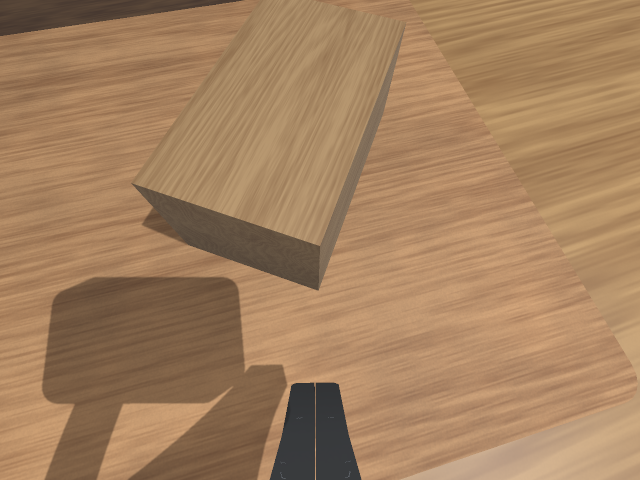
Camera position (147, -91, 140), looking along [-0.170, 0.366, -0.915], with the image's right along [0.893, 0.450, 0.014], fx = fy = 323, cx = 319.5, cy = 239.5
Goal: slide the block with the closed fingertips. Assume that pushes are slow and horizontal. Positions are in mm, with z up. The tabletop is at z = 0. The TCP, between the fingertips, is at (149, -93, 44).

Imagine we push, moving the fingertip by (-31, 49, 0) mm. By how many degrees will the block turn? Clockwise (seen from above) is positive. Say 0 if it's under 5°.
0

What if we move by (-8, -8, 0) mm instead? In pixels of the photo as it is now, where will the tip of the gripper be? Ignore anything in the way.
(274, 405)

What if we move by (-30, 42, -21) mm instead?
(296, 248)
